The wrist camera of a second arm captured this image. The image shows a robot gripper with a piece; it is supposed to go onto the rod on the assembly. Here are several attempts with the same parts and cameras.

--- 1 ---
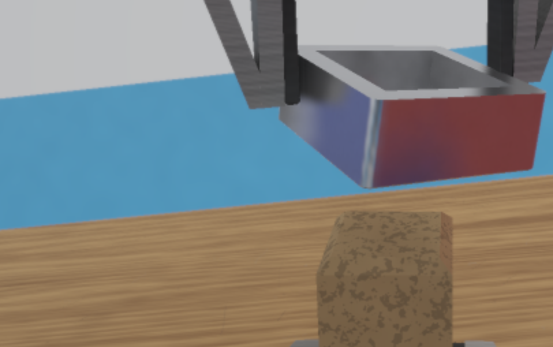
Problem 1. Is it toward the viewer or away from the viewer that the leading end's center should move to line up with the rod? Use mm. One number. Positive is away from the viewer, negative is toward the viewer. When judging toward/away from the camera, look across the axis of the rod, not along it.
4

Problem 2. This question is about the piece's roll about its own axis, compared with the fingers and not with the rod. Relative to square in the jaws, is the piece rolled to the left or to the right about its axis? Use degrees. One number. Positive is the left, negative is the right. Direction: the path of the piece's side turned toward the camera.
-13.8

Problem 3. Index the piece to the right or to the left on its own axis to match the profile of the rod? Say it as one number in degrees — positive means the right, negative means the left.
-34.7

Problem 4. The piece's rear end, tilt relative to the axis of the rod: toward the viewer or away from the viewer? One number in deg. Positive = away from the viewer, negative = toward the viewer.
0.2
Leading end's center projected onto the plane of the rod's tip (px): (403, 242)

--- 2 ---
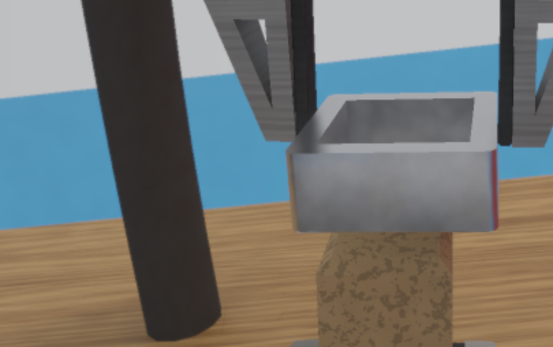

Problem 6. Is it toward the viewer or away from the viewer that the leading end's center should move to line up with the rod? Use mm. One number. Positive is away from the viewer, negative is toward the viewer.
1

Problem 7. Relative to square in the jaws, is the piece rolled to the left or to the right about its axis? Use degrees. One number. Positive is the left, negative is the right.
0.0

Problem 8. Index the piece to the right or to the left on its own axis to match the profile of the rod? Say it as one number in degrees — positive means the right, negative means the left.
3.4

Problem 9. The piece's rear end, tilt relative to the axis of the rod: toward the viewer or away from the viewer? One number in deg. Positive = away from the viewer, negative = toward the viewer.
-0.4
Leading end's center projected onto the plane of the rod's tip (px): (406, 236)

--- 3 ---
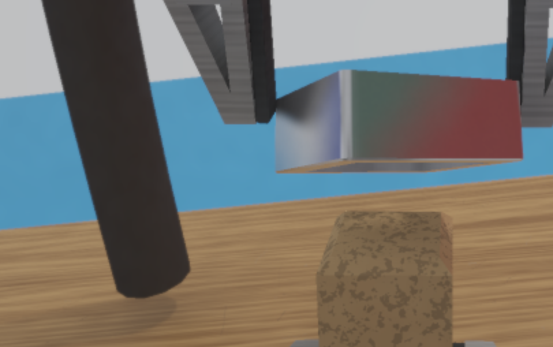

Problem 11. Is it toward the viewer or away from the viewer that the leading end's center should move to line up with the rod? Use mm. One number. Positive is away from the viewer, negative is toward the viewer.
3

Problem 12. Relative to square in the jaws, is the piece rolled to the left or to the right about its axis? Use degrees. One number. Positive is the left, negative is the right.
-30.5

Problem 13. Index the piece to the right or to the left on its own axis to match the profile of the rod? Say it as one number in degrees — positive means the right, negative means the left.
-31.3

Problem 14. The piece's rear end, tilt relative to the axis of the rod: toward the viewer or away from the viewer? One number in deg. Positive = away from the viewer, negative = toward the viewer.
24.2
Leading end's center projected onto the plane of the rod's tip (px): (395, 241)

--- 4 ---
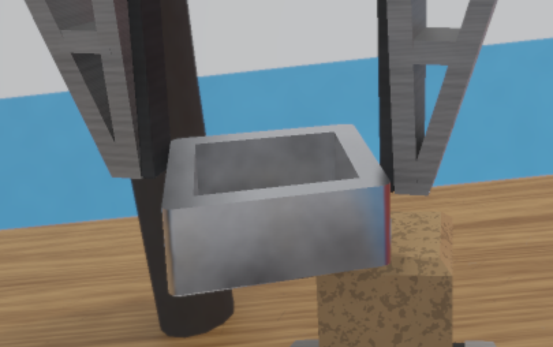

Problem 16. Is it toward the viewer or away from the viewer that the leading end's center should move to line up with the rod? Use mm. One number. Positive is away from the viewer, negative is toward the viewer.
6

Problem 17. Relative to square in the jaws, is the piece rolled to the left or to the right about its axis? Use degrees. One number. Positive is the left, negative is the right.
-25.7

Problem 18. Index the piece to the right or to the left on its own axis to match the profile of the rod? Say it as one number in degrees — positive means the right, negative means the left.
-18.0

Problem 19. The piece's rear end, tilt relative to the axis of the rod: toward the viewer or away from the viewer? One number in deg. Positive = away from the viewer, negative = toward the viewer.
0.6
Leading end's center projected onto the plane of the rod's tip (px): (277, 256)

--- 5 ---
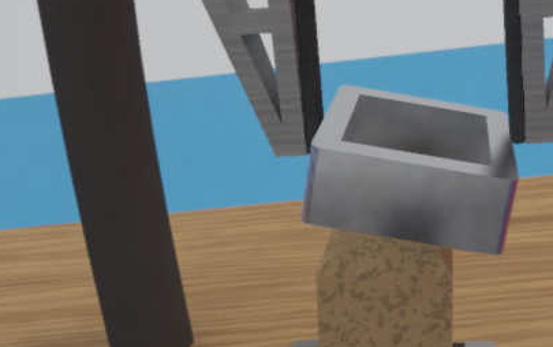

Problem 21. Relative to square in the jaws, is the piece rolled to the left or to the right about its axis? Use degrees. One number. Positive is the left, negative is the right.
0.5

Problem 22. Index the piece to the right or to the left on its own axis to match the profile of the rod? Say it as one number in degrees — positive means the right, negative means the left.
0.0

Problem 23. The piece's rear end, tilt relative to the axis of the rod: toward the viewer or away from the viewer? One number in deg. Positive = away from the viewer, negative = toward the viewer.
-3.0
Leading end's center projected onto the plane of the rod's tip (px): (408, 232)

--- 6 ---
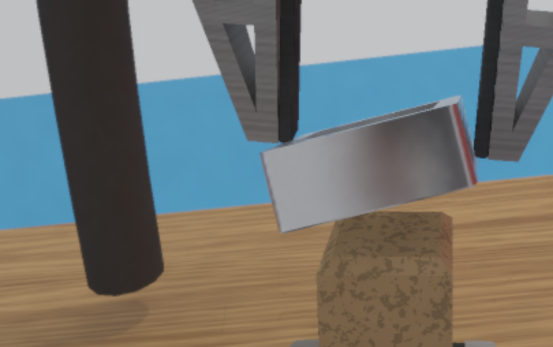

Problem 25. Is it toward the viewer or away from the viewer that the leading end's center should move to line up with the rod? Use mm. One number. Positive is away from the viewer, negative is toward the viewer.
0

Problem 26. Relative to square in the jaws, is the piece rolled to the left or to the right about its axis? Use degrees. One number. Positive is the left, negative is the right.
3.0

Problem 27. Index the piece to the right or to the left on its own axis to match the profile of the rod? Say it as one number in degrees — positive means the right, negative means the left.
0.0

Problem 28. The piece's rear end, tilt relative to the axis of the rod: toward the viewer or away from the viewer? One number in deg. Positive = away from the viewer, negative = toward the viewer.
14.9
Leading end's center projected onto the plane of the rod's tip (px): (389, 232)

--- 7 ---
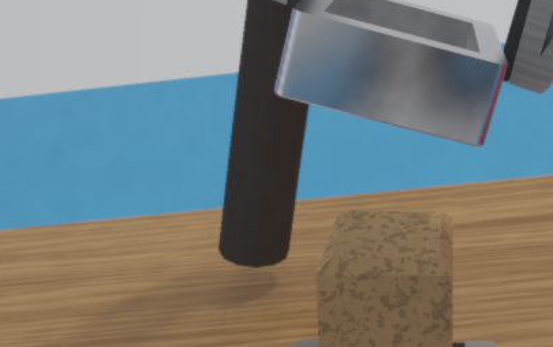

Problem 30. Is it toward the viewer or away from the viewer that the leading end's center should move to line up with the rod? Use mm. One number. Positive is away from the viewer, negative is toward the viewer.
2

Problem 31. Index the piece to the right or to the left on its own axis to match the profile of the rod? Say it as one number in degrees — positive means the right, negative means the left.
-1.4

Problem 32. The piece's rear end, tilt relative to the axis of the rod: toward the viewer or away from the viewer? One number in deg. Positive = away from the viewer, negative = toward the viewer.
-1.8
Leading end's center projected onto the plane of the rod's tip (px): (388, 238)

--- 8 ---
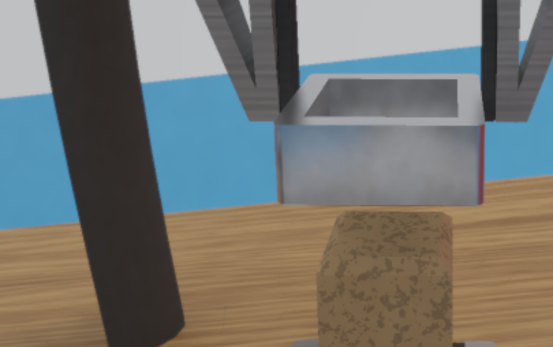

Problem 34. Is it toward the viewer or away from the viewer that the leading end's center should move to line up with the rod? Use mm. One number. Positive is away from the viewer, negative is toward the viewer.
0

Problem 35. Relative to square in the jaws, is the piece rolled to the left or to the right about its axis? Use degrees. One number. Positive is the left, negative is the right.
0.0

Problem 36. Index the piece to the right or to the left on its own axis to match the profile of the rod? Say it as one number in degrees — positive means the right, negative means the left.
0.0

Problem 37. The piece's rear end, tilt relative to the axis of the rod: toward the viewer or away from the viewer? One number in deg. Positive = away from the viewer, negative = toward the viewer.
0.0
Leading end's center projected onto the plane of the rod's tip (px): (389, 232)
